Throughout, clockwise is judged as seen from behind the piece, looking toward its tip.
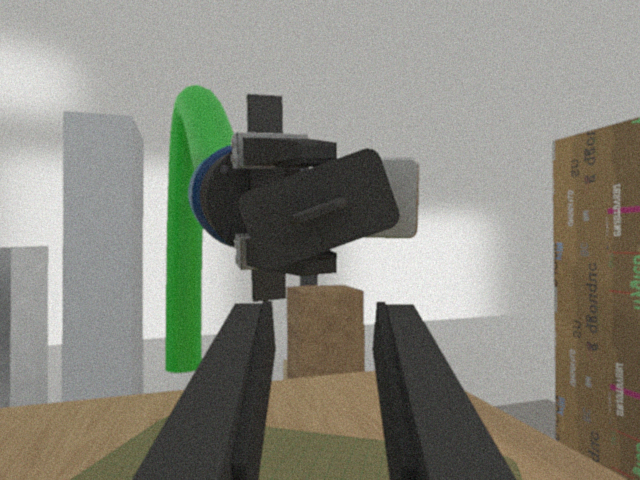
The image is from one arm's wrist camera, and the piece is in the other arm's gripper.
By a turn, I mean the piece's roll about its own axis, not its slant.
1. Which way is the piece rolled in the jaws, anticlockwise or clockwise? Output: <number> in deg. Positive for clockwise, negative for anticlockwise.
19

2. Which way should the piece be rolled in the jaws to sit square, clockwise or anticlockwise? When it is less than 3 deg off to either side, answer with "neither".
anticlockwise
